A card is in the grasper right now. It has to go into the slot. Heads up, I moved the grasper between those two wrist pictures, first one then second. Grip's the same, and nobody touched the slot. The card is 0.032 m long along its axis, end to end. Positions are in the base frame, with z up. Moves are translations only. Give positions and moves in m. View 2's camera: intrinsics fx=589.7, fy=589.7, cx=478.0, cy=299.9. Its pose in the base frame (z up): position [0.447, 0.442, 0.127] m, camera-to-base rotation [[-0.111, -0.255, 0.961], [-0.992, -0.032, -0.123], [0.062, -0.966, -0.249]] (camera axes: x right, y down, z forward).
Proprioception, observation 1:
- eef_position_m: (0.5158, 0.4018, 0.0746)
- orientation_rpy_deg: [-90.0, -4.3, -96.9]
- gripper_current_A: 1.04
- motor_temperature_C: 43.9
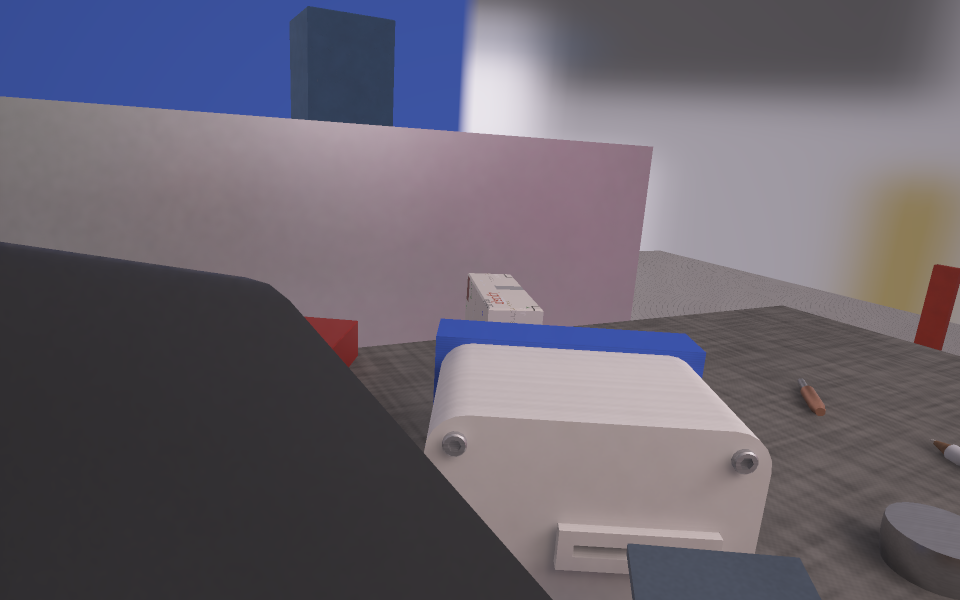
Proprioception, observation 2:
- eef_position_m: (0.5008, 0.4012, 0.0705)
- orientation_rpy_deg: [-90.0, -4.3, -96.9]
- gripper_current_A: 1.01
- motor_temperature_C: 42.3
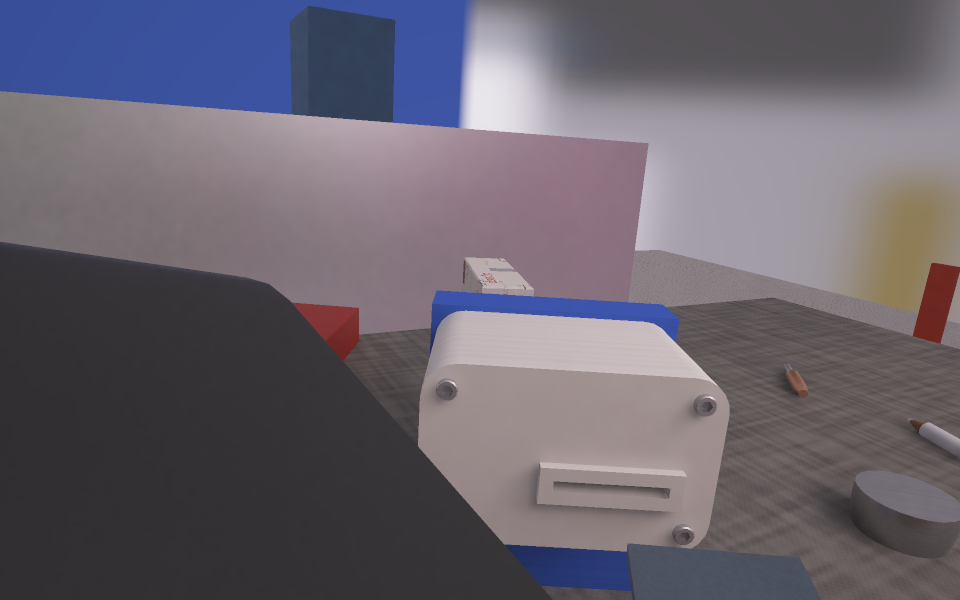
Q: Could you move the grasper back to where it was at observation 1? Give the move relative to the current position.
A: (0.0150, 0.0006, 0.0041)

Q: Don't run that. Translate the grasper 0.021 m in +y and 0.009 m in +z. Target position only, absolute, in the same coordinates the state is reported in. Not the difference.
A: (0.5008, 0.4222, 0.0795)
